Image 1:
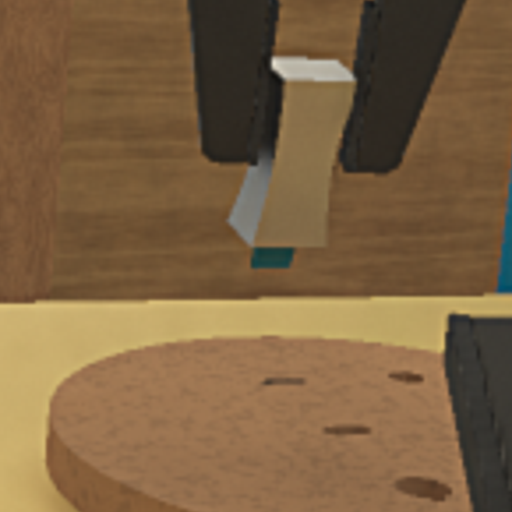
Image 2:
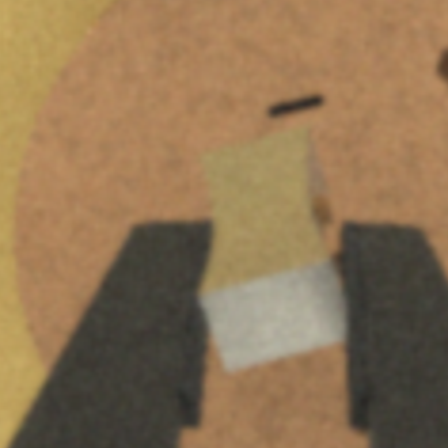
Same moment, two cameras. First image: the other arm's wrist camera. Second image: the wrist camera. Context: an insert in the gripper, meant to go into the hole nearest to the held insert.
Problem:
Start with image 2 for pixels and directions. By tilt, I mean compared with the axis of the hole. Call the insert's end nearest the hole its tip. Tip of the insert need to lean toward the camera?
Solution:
No

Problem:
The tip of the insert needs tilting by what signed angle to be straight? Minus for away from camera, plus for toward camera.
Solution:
-11°

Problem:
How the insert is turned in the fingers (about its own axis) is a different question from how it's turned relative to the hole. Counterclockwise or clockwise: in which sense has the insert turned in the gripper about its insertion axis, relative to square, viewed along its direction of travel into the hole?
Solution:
Counterclockwise

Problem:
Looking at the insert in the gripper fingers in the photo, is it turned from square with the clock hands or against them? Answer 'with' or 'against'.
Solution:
against

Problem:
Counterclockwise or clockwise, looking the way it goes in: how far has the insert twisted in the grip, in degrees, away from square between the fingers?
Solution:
counterclockwise, 17 degrees

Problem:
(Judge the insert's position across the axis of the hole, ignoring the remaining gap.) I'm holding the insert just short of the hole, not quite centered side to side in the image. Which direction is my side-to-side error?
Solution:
Leftward.

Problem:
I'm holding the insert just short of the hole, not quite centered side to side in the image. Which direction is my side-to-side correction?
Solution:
Rightward.

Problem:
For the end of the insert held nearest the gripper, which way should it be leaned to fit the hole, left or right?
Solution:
left

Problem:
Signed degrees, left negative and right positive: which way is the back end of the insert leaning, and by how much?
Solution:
+4°

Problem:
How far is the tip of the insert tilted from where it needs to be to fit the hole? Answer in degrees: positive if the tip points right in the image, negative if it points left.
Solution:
-4°
